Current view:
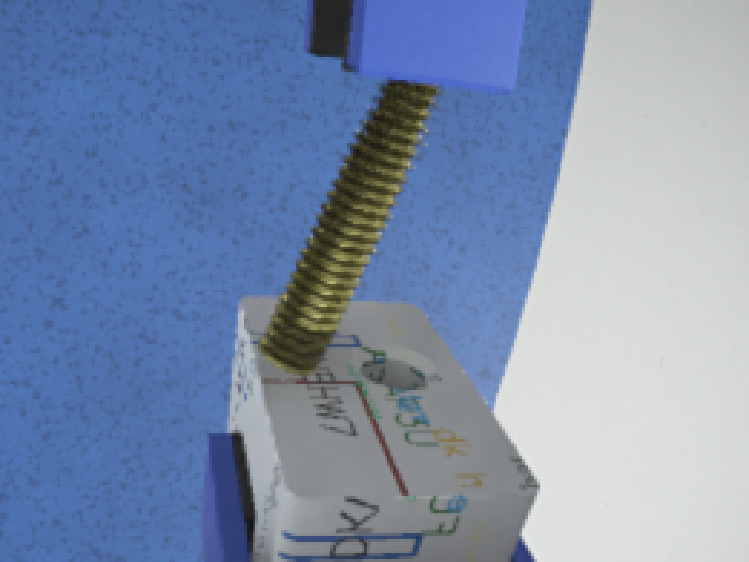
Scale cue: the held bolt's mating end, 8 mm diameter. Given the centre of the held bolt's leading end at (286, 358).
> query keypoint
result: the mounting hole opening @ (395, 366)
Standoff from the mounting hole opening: 1.2 mm
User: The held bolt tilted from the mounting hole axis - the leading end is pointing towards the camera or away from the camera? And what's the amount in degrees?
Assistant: Towards, 6°
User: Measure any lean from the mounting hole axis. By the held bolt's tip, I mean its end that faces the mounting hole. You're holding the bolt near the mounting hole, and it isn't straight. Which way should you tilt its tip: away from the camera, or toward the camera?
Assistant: away
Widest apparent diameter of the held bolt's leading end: 63 px
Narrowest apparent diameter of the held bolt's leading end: 25 px
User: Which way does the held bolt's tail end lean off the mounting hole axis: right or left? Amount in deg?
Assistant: Right, 16°
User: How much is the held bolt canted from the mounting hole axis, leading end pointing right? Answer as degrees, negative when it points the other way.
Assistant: -16
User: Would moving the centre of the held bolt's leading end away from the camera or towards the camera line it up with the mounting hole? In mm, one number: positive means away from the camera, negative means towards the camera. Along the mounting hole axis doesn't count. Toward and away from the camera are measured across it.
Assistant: 5.3
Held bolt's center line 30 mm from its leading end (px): (393, 128)
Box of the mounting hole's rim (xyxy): [361, 349, 428, 384]
